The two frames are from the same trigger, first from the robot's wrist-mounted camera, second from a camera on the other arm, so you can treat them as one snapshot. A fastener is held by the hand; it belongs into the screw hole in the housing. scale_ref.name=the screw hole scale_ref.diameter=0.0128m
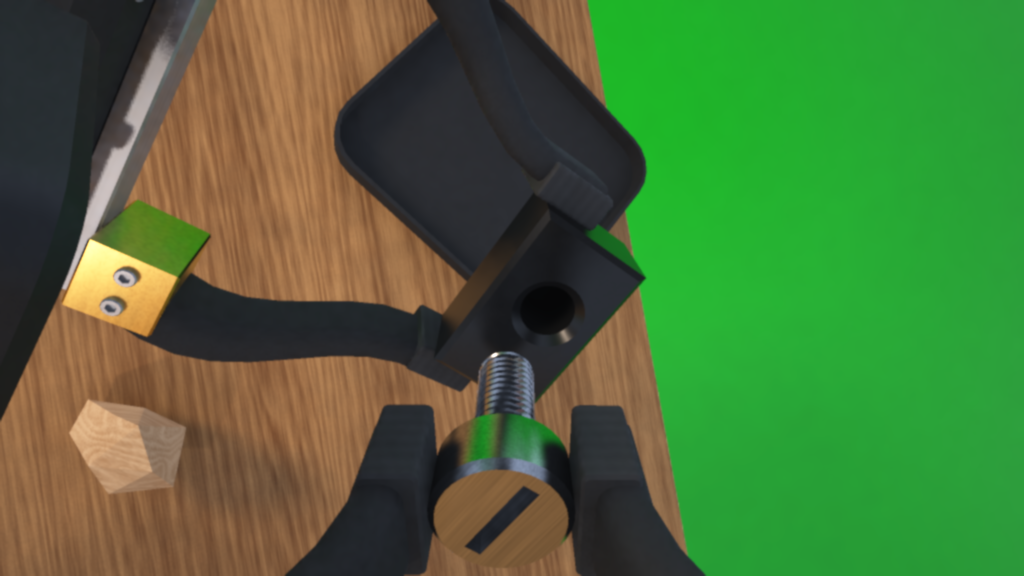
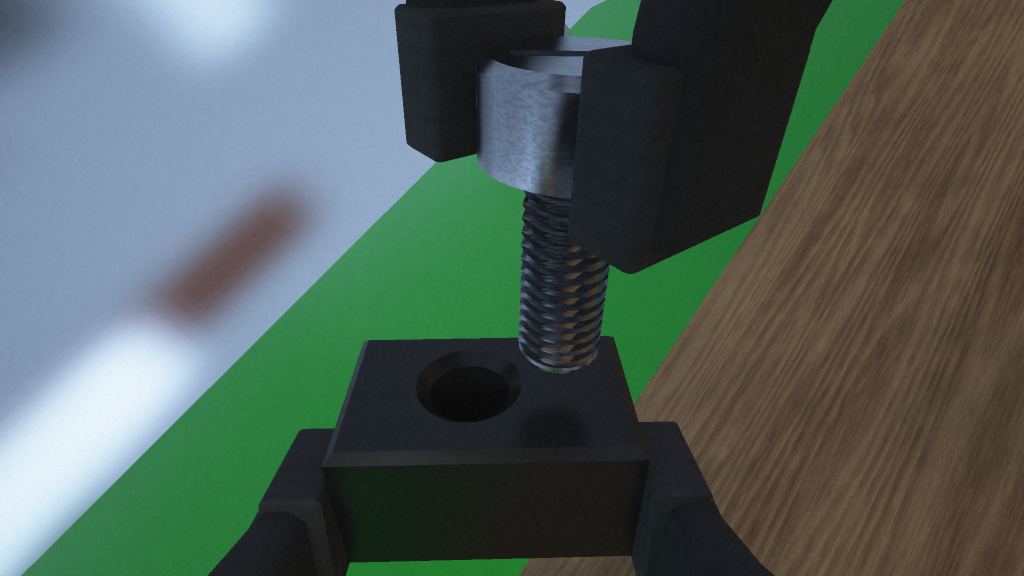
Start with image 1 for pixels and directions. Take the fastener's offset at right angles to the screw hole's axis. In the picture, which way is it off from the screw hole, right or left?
left

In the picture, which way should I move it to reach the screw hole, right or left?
right

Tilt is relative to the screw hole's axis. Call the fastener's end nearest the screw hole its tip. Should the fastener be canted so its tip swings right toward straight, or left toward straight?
Left

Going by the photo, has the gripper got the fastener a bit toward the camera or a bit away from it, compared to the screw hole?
A bit away from the camera, 9 mm.
